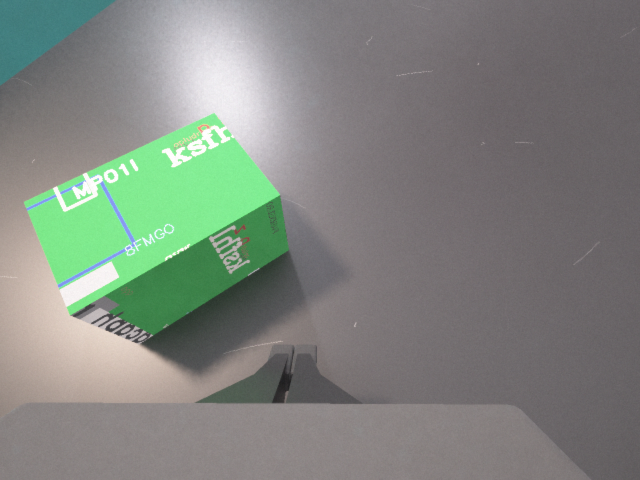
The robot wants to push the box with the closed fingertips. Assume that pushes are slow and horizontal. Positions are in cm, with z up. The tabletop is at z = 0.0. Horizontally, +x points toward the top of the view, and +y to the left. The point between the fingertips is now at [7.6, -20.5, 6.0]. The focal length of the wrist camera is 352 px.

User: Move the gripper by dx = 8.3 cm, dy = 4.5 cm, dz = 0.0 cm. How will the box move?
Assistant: It slides, and turns counterclockwise by about 20° (seen from above).
